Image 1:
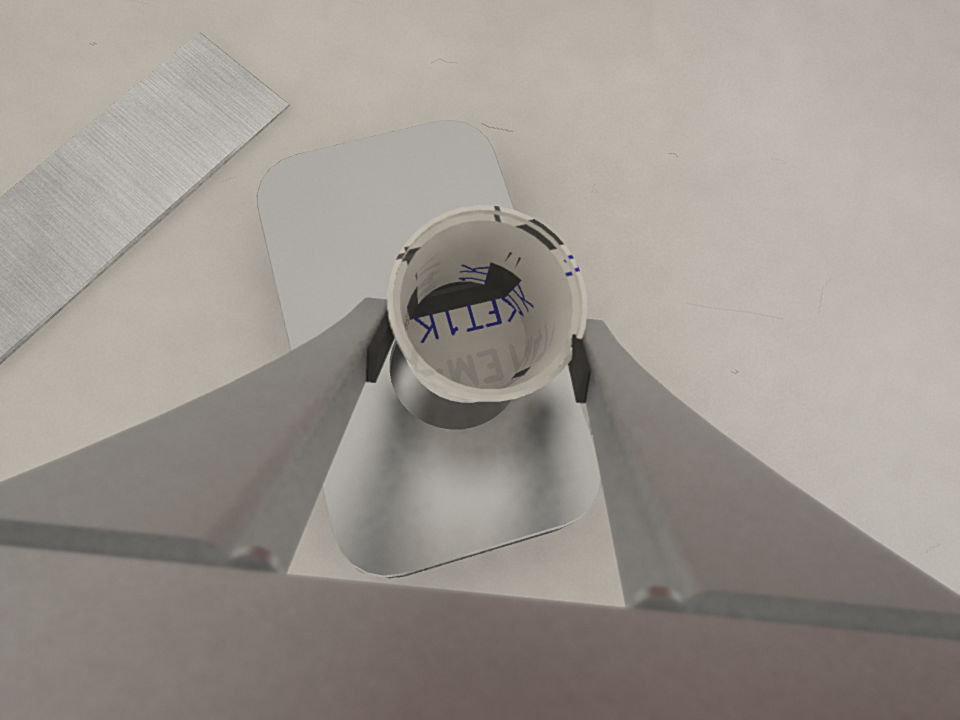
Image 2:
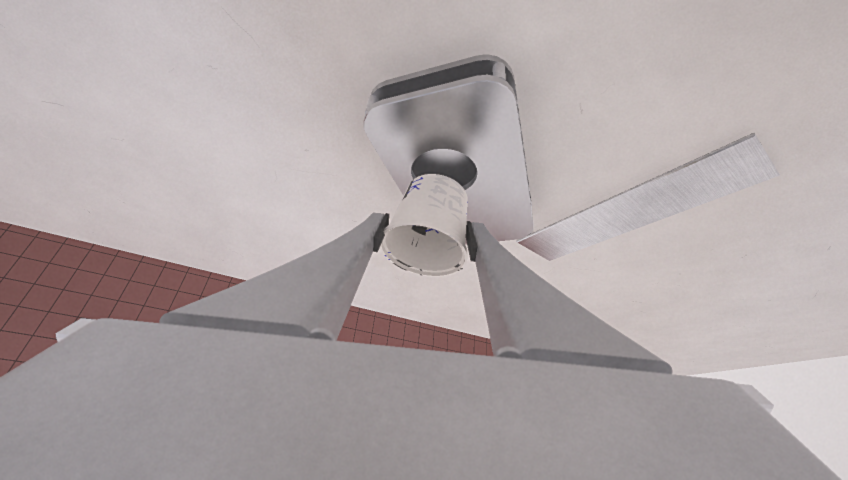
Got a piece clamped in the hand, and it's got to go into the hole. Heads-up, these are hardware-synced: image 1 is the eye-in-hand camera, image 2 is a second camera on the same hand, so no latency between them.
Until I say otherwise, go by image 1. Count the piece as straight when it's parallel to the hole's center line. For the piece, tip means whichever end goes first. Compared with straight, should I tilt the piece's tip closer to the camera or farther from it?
Closer to the camera.

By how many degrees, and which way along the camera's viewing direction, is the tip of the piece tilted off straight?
5.3° away from the camera

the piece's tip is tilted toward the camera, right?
no

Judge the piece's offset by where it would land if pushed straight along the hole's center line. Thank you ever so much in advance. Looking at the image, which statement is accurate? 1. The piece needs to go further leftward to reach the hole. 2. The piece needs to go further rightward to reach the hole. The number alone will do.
1

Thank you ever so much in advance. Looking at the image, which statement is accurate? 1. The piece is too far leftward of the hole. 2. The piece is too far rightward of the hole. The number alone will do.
2

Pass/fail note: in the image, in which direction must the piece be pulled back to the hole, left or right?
Left

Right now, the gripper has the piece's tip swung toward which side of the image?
Left

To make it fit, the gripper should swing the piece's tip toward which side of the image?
Right

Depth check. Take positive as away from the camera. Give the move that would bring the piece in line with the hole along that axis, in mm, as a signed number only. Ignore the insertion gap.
-2.1
